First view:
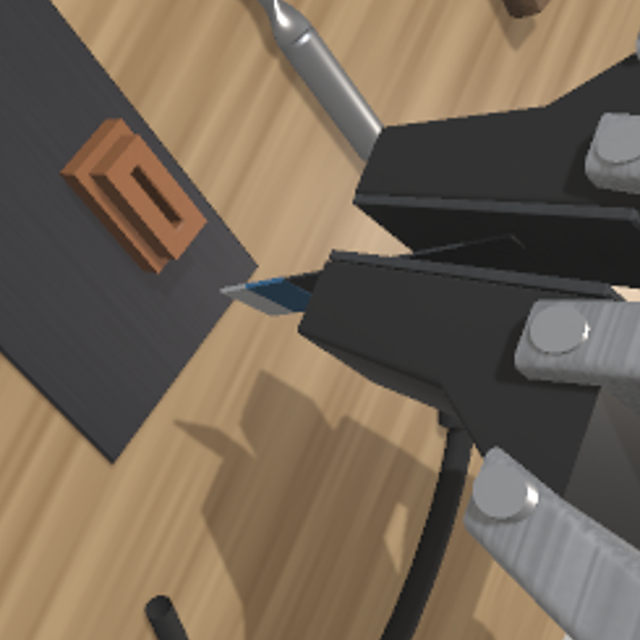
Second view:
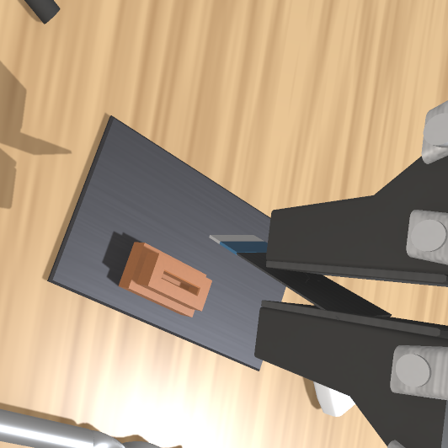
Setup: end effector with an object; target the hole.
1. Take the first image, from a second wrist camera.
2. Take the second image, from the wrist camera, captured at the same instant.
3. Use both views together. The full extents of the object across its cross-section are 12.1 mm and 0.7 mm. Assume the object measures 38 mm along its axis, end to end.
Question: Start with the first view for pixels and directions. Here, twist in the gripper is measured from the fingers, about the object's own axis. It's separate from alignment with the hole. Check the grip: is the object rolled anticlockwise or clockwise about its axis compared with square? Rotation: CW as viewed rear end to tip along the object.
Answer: anticlockwise

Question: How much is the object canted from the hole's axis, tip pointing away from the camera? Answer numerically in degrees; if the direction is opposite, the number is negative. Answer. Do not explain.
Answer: -12

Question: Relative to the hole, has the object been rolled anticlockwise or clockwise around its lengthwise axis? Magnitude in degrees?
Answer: anticlockwise, 24°

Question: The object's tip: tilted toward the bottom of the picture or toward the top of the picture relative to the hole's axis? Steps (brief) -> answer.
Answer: Tip at [247, 302]
30 mm back along its center line: [462, 265]
If it were straight, that would be at [434, 342]
The difference has a component of 78.4 px toward the top of the picture
At about 8.72 px/mm, that's 78.4 / 8.72 = 9.0 mm
Its rear end leans asin(9.0 / 30) = 17° that way, so its tip points toward the bottom of the picture
Final answer: down
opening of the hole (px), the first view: [157, 198]
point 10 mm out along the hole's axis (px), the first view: [196, 200]
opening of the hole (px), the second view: [181, 283]
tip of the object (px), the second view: [231, 236]
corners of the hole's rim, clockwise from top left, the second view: [164, 270], [199, 288], [197, 294], [162, 277]
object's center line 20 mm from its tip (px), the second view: [292, 273]
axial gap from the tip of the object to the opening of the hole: 22.2 mm
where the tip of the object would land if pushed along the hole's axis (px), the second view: [168, 233]
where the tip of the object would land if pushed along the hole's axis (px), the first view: [154, 283]
